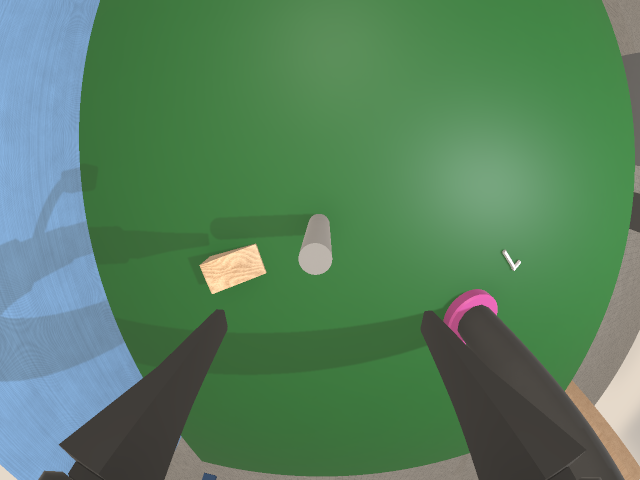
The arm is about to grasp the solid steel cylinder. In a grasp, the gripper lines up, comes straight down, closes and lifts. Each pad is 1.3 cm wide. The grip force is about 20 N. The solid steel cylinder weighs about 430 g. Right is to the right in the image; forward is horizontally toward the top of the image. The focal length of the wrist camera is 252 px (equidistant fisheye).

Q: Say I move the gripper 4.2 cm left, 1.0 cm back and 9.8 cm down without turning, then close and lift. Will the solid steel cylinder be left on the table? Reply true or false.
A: true

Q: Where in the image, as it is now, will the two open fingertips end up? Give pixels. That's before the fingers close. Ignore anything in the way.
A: [222, 264] and [333, 266]
